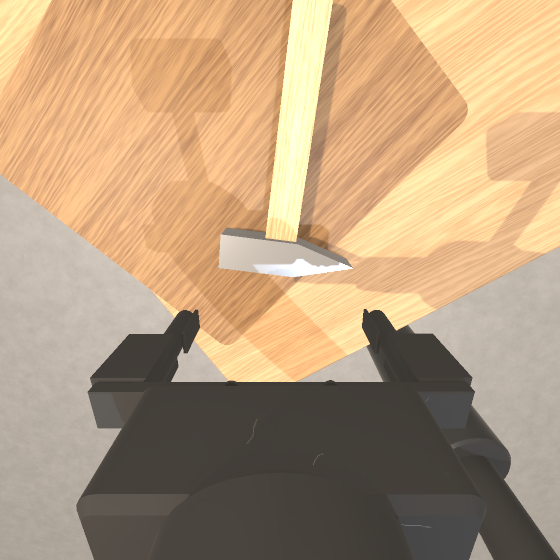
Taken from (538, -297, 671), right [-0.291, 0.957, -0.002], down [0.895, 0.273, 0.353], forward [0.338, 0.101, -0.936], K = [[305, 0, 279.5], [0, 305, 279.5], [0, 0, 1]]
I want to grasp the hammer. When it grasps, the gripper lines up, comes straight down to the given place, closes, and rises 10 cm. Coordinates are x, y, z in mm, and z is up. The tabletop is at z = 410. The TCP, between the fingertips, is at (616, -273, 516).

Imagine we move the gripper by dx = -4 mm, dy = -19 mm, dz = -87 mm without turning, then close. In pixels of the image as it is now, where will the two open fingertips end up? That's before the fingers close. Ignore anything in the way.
(203, 258) and (315, 258)

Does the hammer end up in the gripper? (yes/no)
no

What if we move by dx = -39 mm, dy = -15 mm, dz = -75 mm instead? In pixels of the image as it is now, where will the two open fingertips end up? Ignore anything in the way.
(215, 221) and (339, 221)
